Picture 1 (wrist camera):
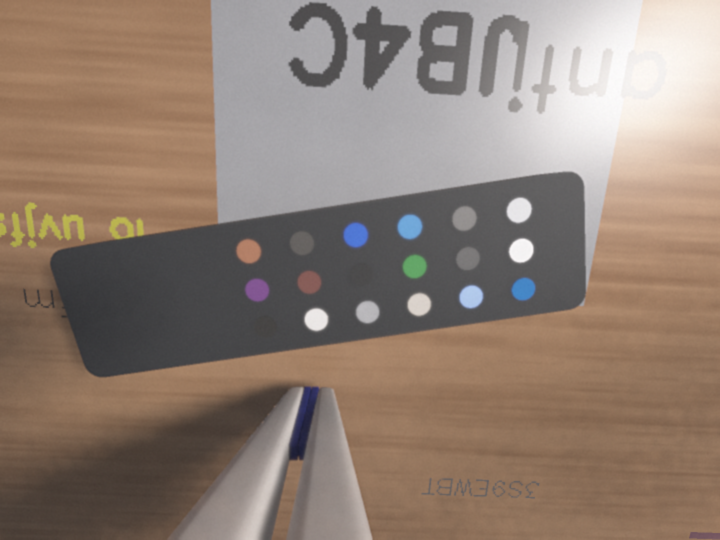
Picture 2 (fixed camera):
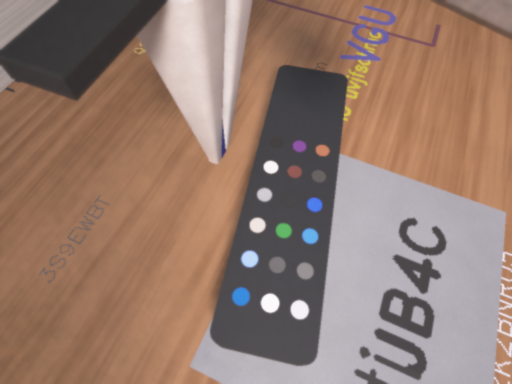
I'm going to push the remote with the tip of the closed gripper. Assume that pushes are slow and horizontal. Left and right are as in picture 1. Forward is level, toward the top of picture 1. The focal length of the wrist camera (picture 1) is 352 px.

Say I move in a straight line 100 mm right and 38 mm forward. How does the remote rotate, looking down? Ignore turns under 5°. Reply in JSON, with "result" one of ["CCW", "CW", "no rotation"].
{"result": "no rotation"}

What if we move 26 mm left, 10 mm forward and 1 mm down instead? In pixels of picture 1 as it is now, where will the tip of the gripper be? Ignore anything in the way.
[236, 364]

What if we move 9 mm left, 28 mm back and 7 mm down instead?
[291, 447]

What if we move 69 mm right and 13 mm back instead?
[506, 423]

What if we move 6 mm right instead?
[328, 392]

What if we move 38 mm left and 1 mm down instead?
[203, 391]
